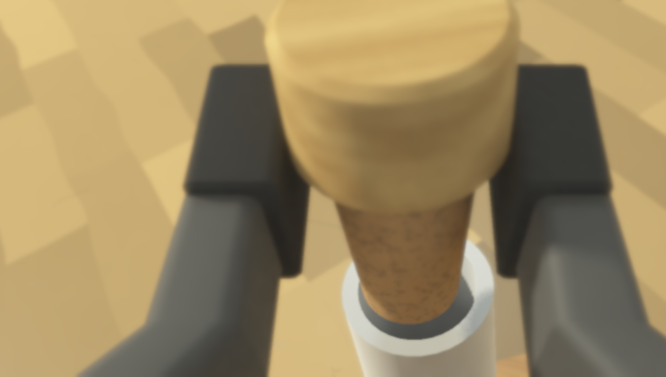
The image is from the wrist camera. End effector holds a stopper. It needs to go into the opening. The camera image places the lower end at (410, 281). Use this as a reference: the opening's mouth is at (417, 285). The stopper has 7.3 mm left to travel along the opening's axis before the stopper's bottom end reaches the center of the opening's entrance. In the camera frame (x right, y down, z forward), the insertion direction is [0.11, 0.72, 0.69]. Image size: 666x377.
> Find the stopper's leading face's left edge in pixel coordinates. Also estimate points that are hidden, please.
(362, 287)
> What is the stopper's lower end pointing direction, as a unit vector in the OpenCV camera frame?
[0.05, 0.73, 0.69]
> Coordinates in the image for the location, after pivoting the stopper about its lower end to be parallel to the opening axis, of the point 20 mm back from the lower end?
(391, 173)
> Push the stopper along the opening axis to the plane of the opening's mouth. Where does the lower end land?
(416, 312)
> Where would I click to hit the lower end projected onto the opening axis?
(411, 254)
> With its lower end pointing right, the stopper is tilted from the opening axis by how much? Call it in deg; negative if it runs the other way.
-3
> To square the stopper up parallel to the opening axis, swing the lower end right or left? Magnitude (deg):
3° right
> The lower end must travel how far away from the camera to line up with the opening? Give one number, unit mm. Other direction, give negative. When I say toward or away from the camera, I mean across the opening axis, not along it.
+4.1
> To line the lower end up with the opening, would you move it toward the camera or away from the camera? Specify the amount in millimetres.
4.1 mm away
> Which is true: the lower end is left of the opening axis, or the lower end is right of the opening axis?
Left
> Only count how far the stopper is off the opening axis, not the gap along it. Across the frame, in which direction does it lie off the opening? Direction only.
left
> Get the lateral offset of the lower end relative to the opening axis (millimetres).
4.2
